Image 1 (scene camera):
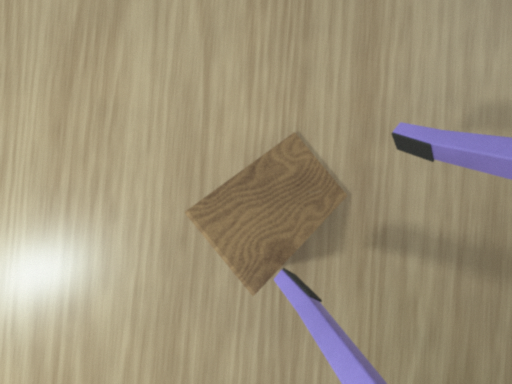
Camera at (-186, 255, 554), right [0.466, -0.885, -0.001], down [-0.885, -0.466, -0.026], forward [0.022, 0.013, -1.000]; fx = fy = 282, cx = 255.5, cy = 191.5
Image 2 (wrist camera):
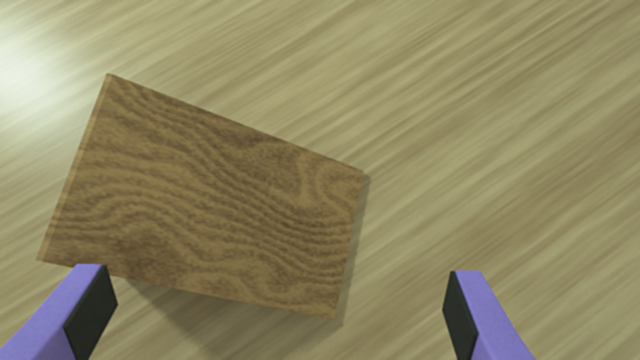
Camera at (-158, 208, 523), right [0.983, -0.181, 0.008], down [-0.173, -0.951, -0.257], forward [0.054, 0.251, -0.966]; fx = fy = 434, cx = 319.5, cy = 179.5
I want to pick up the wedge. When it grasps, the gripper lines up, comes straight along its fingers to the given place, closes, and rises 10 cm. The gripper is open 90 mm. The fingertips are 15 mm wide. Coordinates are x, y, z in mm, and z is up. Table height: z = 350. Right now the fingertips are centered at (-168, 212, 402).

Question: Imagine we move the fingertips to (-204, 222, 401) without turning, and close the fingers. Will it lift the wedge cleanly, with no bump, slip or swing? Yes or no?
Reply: No
